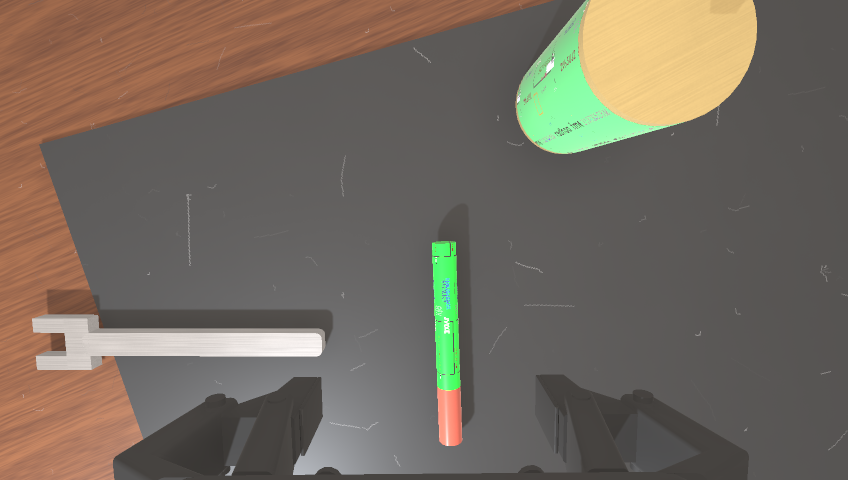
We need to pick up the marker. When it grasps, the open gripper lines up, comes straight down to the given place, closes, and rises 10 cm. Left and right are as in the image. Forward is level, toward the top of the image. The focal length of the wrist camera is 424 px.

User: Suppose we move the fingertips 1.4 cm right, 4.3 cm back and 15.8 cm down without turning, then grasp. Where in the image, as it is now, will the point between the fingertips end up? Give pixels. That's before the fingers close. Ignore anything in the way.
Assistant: (447, 346)

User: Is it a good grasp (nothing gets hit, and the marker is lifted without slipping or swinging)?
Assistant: No
